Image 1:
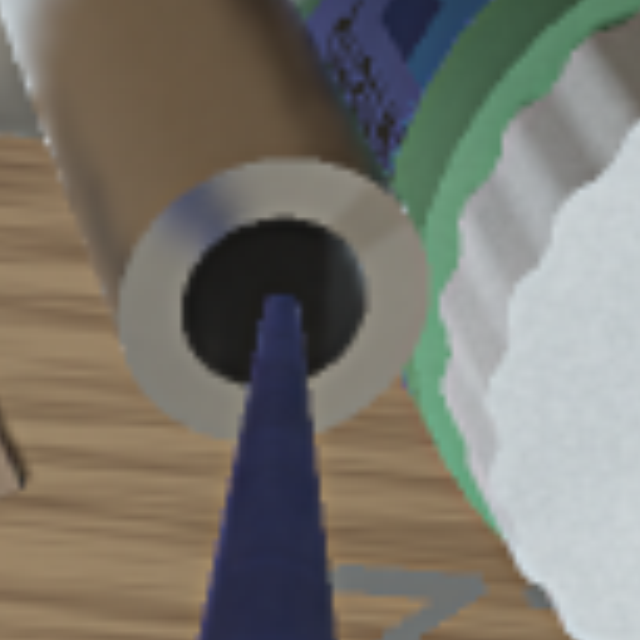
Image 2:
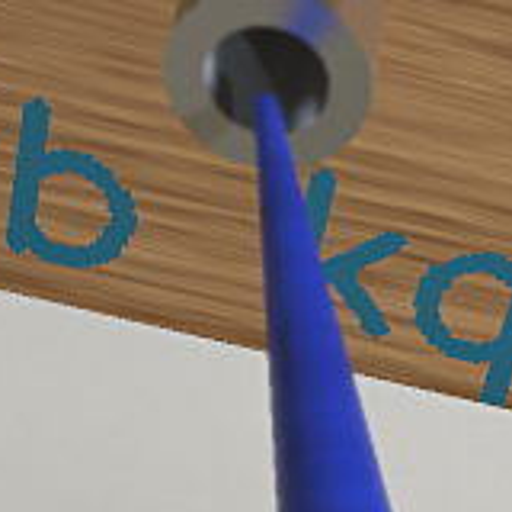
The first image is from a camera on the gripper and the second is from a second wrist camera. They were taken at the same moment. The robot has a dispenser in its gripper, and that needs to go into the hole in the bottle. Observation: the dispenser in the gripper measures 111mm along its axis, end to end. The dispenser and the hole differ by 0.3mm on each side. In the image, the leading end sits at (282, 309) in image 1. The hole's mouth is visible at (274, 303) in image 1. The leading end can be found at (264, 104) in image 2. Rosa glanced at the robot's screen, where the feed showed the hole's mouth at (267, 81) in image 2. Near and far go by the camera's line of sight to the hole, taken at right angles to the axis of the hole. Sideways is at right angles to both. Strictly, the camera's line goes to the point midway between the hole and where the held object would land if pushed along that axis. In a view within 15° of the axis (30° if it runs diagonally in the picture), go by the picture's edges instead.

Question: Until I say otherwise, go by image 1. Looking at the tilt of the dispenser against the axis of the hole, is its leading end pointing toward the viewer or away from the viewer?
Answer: Away
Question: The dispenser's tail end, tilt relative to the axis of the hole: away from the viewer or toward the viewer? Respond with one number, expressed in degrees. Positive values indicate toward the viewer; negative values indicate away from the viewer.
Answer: 6
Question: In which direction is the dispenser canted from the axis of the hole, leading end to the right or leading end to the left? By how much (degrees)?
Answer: Right, 11°
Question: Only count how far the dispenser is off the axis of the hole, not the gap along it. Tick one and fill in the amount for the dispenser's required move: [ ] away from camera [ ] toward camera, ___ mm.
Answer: Away from camera, 0.6 mm
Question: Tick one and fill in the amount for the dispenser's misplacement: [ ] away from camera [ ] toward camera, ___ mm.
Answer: Toward camera, 0.6 mm
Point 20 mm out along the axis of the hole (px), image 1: (366, 510)
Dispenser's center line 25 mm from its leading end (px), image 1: (271, 570)
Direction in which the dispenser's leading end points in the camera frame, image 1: [0.08, -0.45, 0.89]
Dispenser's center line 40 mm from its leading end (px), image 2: (329, 487)
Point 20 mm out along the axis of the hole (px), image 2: (231, 250)
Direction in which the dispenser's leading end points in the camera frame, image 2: [-0.16, -0.76, 0.63]
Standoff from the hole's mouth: 1.9 mm
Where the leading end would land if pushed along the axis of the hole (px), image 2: (268, 89)
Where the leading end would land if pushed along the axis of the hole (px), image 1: (274, 291)
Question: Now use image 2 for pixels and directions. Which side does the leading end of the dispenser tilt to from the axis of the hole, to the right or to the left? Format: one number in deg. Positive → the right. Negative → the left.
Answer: -13
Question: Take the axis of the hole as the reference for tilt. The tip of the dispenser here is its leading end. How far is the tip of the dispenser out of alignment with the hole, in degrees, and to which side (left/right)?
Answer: 13 degrees, left
